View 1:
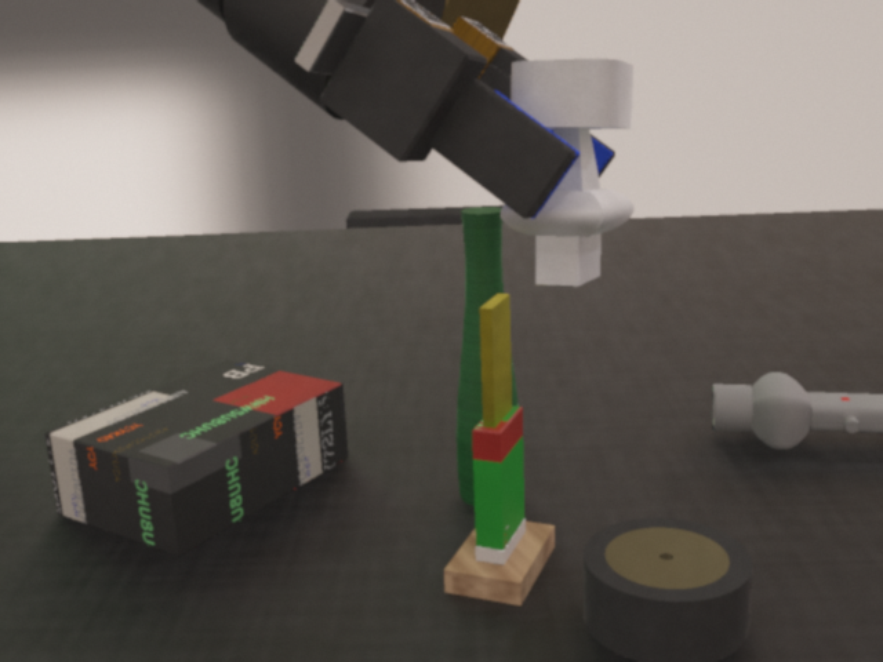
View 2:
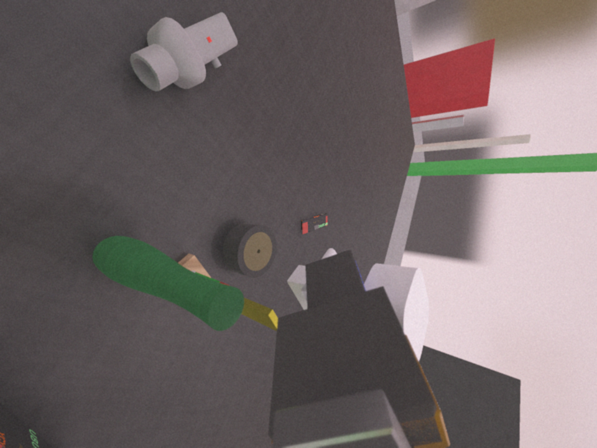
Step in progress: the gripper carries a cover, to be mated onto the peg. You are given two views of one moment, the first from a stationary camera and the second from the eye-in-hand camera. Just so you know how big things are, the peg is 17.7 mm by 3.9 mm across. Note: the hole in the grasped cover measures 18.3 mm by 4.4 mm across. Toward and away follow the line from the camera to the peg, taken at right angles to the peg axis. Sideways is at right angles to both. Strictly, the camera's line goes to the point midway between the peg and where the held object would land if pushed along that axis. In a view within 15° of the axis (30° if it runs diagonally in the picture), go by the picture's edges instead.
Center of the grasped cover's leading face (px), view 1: (568, 280)
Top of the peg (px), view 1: (495, 301)
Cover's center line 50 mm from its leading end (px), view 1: (572, 114)
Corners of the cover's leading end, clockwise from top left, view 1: (534, 284), (559, 274), (600, 276), (578, 287)
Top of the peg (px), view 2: (276, 321)
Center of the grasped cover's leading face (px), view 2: (301, 288)
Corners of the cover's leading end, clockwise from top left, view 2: (298, 264), (315, 294), (304, 312), (286, 281)
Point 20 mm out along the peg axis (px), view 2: (304, 334)
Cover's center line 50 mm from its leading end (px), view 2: (384, 307)
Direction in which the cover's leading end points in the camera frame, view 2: [-0.76, 0.00, 0.65]
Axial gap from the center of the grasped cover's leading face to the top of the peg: 6.5 mm
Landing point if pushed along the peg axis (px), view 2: (293, 285)
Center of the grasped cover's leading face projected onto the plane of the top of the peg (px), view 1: (568, 300)

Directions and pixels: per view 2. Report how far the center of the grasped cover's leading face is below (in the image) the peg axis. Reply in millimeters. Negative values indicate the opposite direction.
-22.3

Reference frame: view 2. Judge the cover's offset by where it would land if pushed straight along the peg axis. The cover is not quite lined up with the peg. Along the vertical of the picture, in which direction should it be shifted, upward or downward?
Downward

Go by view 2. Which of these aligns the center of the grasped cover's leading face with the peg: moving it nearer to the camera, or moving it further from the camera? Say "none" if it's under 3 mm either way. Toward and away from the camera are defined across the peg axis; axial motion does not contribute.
Nearer

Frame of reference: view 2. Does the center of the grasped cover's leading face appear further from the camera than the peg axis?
Yes

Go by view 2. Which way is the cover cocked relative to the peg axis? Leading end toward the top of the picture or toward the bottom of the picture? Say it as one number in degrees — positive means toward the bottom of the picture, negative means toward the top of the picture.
3

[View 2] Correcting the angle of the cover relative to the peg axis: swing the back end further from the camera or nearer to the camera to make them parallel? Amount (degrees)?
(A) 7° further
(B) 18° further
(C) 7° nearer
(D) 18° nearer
A

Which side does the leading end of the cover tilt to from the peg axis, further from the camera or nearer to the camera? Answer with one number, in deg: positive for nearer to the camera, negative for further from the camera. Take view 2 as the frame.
-7
